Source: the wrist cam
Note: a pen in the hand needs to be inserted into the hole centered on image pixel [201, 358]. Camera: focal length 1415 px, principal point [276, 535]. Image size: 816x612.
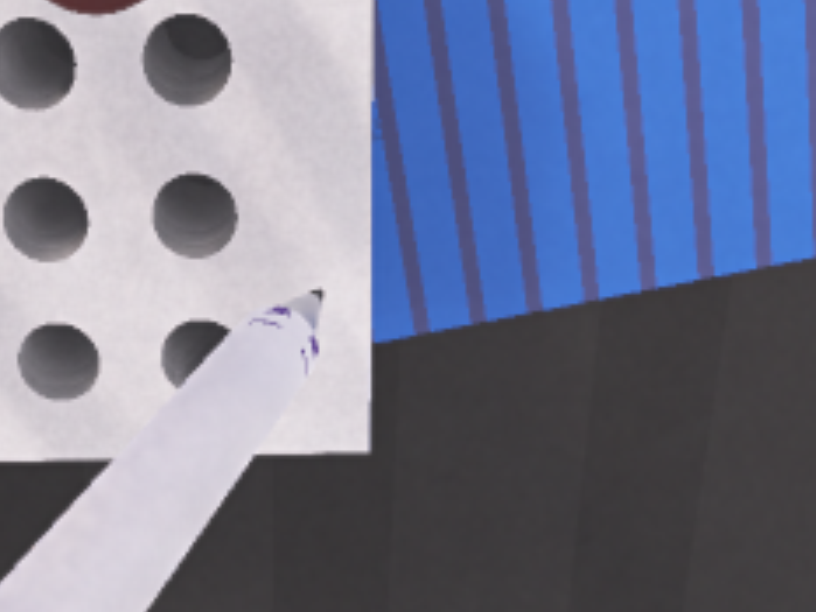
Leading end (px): [320, 291]
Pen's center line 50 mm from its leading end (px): [173, 476]
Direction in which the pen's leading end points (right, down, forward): [0.25, -0.43, 0.87]
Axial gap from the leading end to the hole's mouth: 3.0 mm
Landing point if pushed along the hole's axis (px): [319, 284]
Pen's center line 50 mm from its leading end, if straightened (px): [347, 478]
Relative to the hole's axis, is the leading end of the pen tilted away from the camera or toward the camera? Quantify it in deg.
Toward, 1 deg
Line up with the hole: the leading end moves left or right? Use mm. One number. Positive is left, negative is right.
12.8
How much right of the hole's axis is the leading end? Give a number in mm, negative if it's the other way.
12.8
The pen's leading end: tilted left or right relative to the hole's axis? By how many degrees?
Right, 15 deg
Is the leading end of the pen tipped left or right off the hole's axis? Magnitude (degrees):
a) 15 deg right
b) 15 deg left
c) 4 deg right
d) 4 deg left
a
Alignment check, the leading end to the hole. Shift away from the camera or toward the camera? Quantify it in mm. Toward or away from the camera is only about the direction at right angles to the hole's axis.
Away, 8.3 mm
